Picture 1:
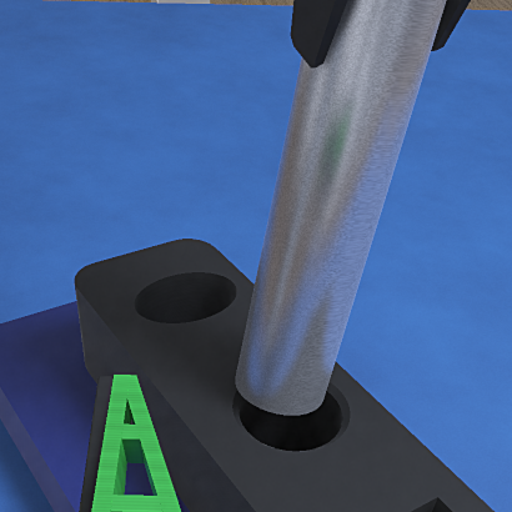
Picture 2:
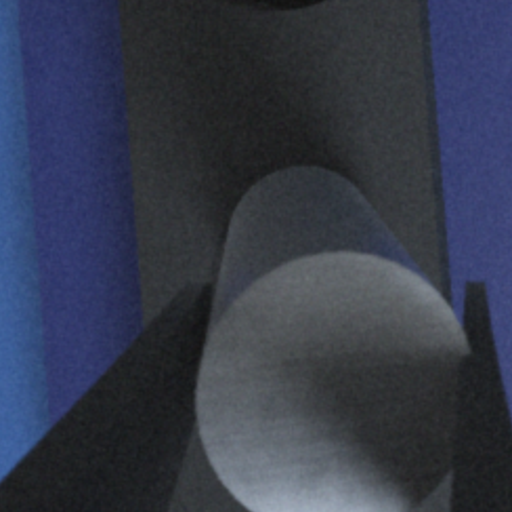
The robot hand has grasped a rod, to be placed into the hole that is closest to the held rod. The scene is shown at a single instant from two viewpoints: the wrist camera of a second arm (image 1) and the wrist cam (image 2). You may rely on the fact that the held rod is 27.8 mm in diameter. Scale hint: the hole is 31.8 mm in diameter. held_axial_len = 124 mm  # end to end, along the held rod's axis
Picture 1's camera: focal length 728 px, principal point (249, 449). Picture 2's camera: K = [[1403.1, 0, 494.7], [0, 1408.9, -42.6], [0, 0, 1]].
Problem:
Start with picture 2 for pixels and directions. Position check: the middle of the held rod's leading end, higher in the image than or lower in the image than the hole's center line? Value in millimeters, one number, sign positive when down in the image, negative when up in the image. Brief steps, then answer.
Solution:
Tip at (302, 241), hole at (305, 277)
Gap along the axis ≈ 2.5 mm
Pushed straight in, it lands at (304, 238)
Its miss has a component of 38.8 px up in the image
Scale that way ≈ 5.34 px/mm
Offset = 38.8 / 5.34 = 7.3 mm
So: -7.3
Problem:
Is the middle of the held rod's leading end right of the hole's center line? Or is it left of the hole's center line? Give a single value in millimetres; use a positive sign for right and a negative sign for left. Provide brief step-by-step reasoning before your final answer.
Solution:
Tip at (302, 241), hole at (305, 277)
Gap along the axis ≈ 2.5 mm
Pushed straight in, it lands at (304, 238)
Its miss has a component of 1.0 px left
Scale that way ≈ 5.3 px/mm
Offset = 1.0 / 5.3 = 0.2 mm
So: -0.2
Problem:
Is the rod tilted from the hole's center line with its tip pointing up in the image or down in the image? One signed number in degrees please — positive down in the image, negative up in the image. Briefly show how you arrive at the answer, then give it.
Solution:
Tip at (302, 241)
50 mm back along its center line: (312, 281)
If it were straight, that would be at (257, 301)
The difference has a component of 19.2 px up in the image
At about 6.65 px/mm, that's 19.2 / 6.65 = 2.9 mm
Its back end leans asin(2.9 / 50) = 3° that way, so its tip points down in the image
So: 3
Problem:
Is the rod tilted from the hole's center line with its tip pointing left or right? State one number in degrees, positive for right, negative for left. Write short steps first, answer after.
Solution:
Tip at (302, 241)
50 mm back along its center line: (312, 281)
If it were straight, that would be at (257, 301)
The difference has a component of 53.9 px right
At about 6.6 px/mm, that's 53.9 / 6.6 = 8.2 mm
Its back end leans asin(8.2 / 50) = 9° that way, so its tip points left
So: -9
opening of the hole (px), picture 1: (291, 408)
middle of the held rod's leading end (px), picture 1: (279, 387)
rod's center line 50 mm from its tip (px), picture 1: (319, 233)
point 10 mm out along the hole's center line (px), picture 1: (295, 383)
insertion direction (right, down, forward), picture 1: [-0.07, 0.68, 0.73]
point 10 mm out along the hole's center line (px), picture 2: (298, 288)
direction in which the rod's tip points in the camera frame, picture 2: [-0.16, 0.08, 0.98]
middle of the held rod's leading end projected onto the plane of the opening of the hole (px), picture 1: (279, 393)
